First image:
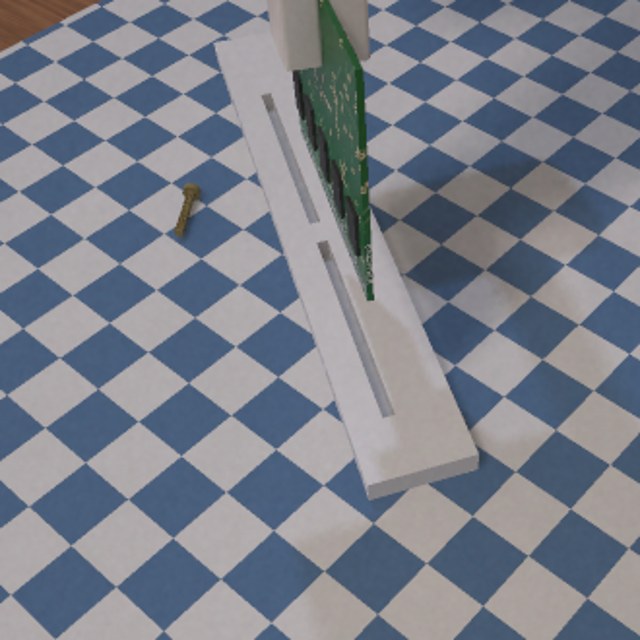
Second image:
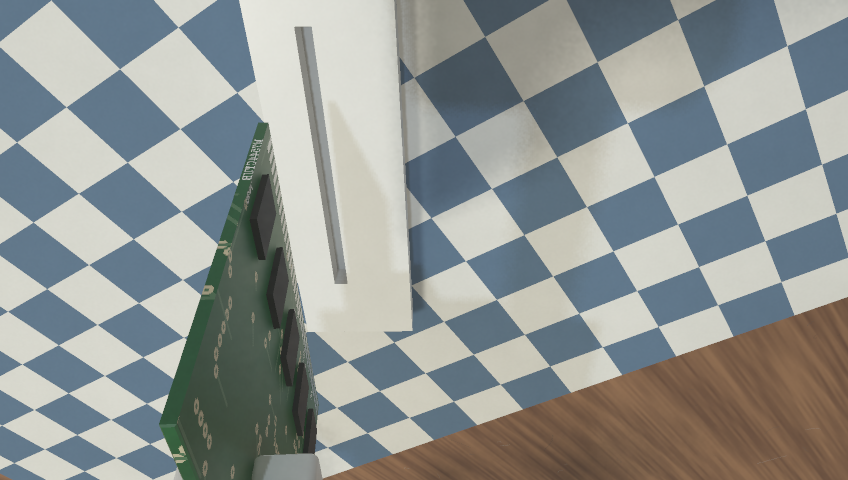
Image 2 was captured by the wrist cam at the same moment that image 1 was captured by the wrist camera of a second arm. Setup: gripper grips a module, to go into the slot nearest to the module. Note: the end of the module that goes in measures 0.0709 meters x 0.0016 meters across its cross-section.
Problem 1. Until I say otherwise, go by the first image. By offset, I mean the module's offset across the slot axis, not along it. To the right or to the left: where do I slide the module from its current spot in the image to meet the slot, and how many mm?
To the right, 0.9 mm
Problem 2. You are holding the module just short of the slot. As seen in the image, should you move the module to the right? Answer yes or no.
Yes
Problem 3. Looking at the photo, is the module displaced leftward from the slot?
Yes
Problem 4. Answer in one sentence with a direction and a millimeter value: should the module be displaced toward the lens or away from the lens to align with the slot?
It should be displaced 1.7 mm toward the lens.
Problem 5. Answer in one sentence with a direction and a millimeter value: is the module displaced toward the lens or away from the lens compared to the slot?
It is displaced 1.7 mm away from the lens.
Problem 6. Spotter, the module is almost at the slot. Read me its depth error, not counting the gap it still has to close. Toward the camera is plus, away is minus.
-1.7 mm
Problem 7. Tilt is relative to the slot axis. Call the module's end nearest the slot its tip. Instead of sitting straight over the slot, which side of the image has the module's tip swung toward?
Left
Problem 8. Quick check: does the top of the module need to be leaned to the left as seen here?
Yes.
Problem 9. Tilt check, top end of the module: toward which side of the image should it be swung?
Left
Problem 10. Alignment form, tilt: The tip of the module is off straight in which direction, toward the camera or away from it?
The tip is off straight by 2° toward the camera.
